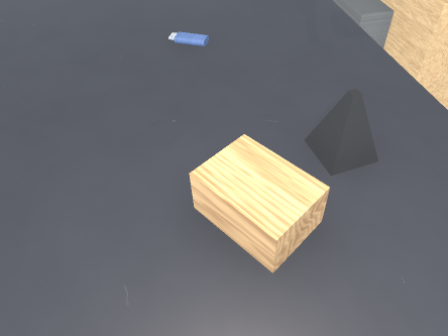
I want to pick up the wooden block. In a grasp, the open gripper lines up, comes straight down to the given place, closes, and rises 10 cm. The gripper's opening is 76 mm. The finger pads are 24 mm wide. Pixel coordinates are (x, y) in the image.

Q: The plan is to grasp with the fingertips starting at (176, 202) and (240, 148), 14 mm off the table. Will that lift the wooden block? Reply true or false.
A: true
